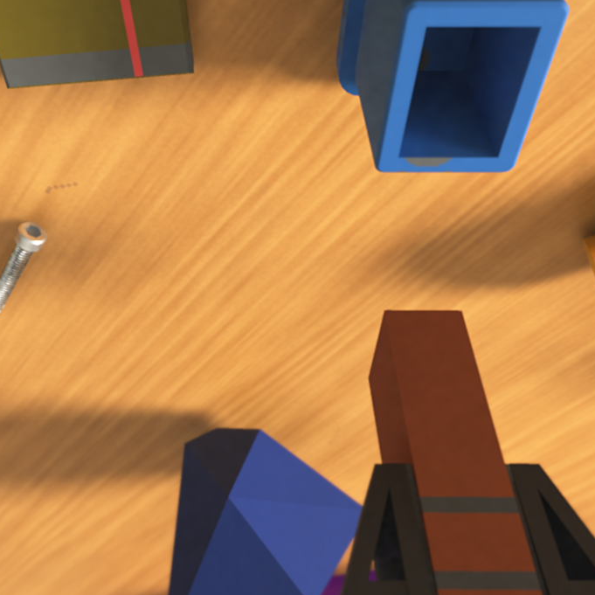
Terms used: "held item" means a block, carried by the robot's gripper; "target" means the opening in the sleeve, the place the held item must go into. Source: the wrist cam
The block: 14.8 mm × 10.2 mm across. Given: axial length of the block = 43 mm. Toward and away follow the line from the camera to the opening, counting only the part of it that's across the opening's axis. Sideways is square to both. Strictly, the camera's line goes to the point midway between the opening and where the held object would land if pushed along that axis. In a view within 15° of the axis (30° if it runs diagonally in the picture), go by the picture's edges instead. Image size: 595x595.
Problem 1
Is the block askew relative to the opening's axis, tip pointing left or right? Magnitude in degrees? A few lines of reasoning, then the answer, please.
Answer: Tip at [412, 343]
30 mm back along its center line: [456, 551]
If it were straight, that would be at [458, 551]
The difference has a component of 1.3 px left
At about 9.12 px/mm, that's 1.3 / 9.12 = 0.1 mm
Its back end leans asin(0.1 / 30) = 0° that way
=> 0°
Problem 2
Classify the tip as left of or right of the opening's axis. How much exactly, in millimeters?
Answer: left, 13.4 mm
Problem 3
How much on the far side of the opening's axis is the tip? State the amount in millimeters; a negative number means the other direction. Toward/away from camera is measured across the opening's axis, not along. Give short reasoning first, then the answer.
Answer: Tip at [412, 343], opening at [464, 96]
Gap along the axis ≈ 1.6 mm
Pushed straight in, it lands at [410, 334]
Its miss has a component of 209.7 px away from the camera
Scale that way ≈ 5.77 px/mm
Offset = 209.7 / 5.77 = 36.3 mm
=> 36.3
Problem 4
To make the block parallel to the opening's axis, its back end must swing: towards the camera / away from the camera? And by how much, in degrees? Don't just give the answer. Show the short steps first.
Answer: Tip at [412, 343]
30 mm back along its center line: [456, 551]
If it were straight, that would be at [458, 551]
The difference has a component of 0.9 px towards the camera
At about 3.88 px/mm, that's 0.9 / 3.88 = 0.2 mm
Its back end leans asin(0.2 / 30) = 0° that way
=> 0°
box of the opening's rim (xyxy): [398, 26, 541, 157]
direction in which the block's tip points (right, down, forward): [0.01, -0.73, 0.69]
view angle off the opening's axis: 37°
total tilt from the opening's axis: 1°
